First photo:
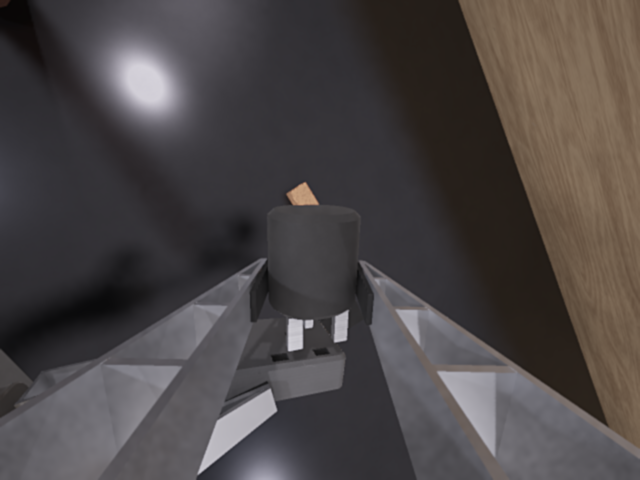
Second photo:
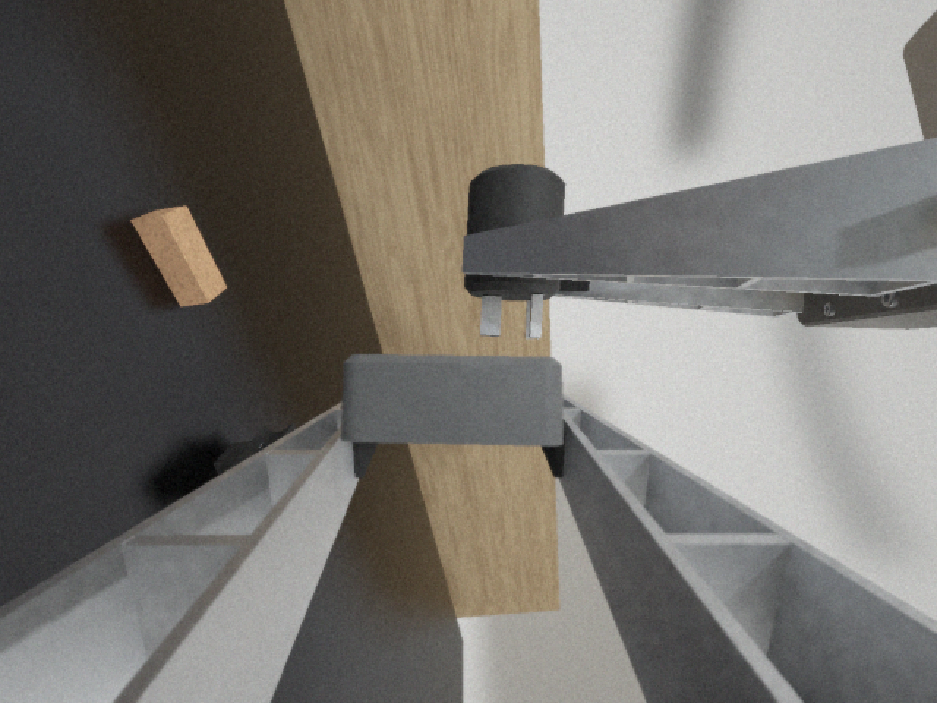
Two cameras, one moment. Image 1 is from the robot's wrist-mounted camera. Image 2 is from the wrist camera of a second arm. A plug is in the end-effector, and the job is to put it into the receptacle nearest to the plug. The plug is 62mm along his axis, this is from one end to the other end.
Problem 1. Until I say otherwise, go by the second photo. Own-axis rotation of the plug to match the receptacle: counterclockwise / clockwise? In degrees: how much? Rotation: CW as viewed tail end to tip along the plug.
2° counterclockwise

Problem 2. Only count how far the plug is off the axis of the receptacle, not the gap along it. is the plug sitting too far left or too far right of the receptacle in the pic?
too far right

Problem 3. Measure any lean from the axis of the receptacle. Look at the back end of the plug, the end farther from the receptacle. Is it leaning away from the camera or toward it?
Toward it

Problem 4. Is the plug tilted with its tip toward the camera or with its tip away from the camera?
It's tilted 5° with its tip away from the camera.

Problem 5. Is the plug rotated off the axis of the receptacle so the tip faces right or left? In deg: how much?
3° left

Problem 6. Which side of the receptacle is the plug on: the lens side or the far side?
the far side

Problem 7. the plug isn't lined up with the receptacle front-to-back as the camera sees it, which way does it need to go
forward, toward the camera
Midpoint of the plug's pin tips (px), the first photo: (311, 332)
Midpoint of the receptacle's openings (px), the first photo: (295, 343)
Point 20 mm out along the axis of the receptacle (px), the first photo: (299, 309)
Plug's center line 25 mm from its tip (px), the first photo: (312, 286)
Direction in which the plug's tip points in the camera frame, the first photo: [-0.03, 0.97, 0.24]
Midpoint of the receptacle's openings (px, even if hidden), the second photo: (483, 366)
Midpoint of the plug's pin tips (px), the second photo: (508, 337)
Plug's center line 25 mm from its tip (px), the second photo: (511, 276)
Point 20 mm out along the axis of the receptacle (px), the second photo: (483, 316)
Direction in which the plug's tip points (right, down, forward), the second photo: [-0.05, 1.00, 0.02]
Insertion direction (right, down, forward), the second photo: [-0.02, 1.00, -0.08]
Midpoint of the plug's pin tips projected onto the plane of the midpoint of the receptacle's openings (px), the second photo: (508, 366)
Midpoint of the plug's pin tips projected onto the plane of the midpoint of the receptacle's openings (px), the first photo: (308, 354)

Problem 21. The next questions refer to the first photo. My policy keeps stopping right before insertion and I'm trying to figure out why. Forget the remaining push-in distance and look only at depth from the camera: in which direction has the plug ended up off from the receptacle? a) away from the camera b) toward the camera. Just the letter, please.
b

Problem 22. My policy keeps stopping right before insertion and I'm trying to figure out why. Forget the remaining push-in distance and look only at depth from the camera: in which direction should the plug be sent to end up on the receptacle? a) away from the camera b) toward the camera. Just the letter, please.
a
